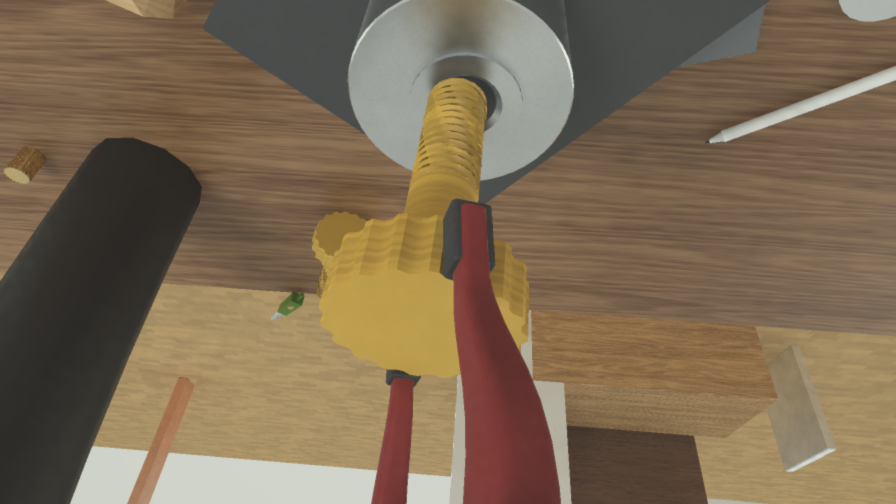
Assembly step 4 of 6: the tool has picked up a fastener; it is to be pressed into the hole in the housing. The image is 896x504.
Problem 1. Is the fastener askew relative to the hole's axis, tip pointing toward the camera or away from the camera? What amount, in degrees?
Away, 1°
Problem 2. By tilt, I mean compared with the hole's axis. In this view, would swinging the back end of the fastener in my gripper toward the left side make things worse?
Yes
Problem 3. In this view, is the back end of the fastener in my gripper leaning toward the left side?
Yes
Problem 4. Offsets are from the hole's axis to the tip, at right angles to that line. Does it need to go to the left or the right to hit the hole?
right
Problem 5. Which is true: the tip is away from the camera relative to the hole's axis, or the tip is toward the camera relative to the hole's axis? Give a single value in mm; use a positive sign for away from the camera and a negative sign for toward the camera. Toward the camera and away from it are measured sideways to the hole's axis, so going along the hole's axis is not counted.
-3.5
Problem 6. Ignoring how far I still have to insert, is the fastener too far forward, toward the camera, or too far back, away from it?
It's too far forward.
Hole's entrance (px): (465, 106)
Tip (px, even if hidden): (457, 102)
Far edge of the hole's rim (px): (463, 130)
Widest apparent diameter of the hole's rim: 61 px
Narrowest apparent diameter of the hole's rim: 51 px
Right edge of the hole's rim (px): (496, 109)
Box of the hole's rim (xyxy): [434, 79, 496, 130]
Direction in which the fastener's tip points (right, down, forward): [0.11, -0.79, 0.61]
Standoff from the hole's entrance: 3.0 mm
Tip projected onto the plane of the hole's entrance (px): (458, 97)
